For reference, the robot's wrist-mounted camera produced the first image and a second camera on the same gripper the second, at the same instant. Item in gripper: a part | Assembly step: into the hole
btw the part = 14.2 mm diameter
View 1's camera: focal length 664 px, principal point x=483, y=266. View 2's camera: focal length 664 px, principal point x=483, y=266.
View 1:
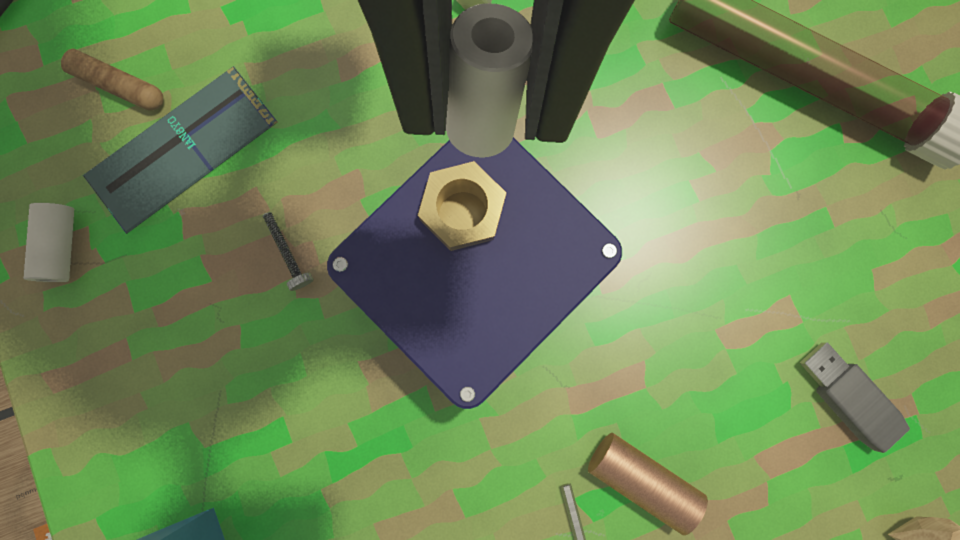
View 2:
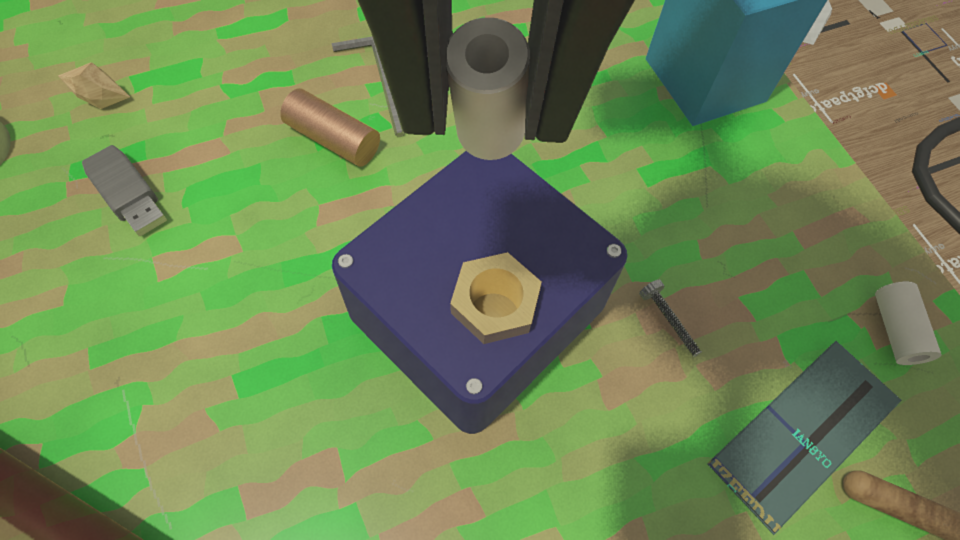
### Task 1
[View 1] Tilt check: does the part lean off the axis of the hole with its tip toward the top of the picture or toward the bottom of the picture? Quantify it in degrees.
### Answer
down, 13.8°

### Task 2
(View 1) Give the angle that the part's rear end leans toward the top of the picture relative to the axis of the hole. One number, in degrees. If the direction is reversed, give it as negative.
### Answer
13.8

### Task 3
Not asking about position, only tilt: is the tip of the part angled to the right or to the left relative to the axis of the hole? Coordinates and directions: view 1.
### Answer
left

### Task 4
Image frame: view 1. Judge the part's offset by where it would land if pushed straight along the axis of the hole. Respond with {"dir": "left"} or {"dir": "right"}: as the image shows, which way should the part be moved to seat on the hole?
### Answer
{"dir": "left"}

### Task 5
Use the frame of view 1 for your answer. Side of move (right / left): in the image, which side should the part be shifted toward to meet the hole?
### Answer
Left
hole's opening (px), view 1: x=462, y=204
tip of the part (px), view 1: x=480, y=127
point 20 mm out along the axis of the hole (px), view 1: x=461, y=189
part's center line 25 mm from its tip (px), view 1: x=491, y=46
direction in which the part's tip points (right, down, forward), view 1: [-0.08, 0.36, 0.93]
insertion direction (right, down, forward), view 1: [-0.01, 0.12, 0.99]
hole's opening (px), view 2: x=496, y=292
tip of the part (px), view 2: x=490, y=127
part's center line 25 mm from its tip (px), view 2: x=487, y=62
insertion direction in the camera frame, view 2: [-0.03, 0.46, 0.89]
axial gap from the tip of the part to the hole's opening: 77.1 mm
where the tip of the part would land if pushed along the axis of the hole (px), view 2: x=480, y=289
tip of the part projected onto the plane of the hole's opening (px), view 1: x=477, y=207
